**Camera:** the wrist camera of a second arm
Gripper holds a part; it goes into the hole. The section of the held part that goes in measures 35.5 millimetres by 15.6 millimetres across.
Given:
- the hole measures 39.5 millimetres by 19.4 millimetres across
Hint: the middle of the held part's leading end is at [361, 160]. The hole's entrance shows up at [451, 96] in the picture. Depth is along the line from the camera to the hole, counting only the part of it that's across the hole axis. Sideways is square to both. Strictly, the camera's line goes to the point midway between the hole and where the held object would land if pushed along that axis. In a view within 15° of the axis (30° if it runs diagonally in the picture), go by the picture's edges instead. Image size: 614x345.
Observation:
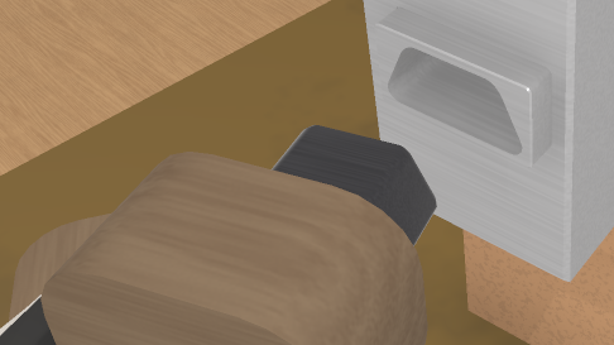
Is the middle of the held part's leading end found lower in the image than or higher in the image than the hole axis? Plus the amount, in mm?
higher, 2.5 mm
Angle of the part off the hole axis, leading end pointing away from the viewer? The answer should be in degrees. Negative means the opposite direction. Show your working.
If it were straight, the part would be seen about 60° from end-on
It's seen about 52° from end-on
Its rear end leans 60 - 52 = 8° toward the viewer, so its leading end points away from the viewer
Answer: 8
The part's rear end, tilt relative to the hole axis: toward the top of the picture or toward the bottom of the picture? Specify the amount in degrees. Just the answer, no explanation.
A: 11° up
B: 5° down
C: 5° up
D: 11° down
D
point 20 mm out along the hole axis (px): [394, 146]
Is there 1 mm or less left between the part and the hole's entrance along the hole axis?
no
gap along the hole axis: 27.5 mm
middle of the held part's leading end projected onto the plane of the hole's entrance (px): [441, 90]
